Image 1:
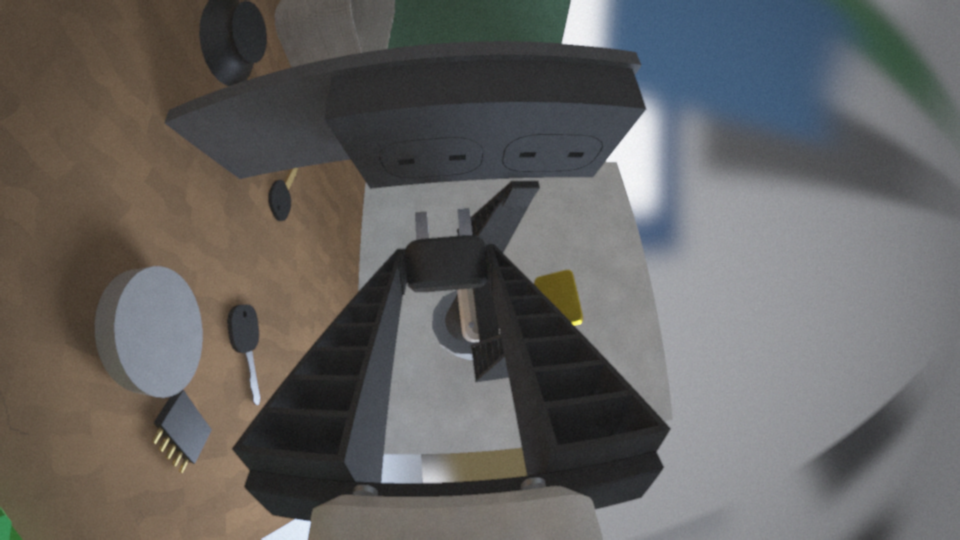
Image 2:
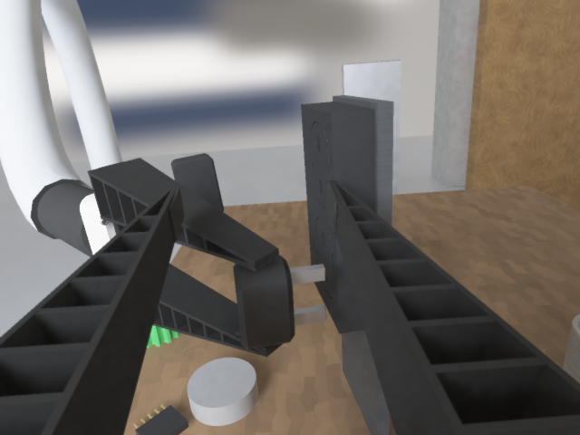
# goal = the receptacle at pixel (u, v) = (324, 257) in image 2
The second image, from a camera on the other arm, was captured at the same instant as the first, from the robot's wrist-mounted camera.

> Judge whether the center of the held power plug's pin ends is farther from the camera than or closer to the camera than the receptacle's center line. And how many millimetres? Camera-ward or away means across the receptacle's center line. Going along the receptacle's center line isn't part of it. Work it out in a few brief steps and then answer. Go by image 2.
Image 2: leading end at (325, 292), receptacle at (324, 257)
Image 1: leading end at (442, 210), receptacle at (431, 159)
Let g be the gap along the axis, d the offset away from image 2's camera, and s the offset downward in image 2
s ≈ 17.6 mm
In image 2 it looks 2.2 mm out along the axis: 0.98 g + 0.21 d - 0.01 s = 2.2
In image 1 it looks 26.9 mm out along the axis: 0.88 g - 0.39 d + 0.26 s = 26.9
Solving: g = 9.9 mm, d = -34.9 mm
=> closer, 34.9 mm
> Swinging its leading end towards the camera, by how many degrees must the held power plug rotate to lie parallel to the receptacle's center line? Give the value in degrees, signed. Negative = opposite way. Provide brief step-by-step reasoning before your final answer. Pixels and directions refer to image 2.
If it were straight, the held power plug would be seen about 78° from end-on
It's seen about 78° from end-on
Its rear end leans 78 - 78 = 0°
=> 0
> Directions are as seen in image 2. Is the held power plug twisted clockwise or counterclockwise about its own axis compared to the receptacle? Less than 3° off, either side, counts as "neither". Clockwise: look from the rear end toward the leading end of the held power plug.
neither
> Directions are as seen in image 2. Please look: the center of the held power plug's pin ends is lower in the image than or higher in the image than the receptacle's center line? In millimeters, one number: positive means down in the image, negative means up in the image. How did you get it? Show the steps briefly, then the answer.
Leading end at (325, 292), receptacle at (324, 257)
Gap along the axis ≈ 10.0 mm
Pushed straight in, it lands at (345, 289)
Its miss has a component of 34.9 px down in the image
Scale that way ≈ 1.98 px/mm
Offset = 34.9 / 1.98 = 17.6 mm
=> 17.6
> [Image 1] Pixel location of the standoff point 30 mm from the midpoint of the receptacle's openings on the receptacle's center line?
(434, 226)
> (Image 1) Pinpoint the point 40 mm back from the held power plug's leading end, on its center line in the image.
(448, 287)
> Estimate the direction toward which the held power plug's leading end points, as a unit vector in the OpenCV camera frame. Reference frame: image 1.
[-0.09, -0.98, 0.15]
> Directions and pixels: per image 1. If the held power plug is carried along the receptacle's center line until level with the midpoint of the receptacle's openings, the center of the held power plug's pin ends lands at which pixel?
(441, 193)
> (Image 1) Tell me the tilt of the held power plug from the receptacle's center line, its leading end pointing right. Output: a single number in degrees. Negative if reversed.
-1
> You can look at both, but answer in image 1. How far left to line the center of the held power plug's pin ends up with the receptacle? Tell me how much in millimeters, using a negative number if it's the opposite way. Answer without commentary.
4.0
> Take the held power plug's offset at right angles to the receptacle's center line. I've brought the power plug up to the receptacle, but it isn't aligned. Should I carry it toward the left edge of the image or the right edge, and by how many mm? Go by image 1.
The left edge, 4.0 mm
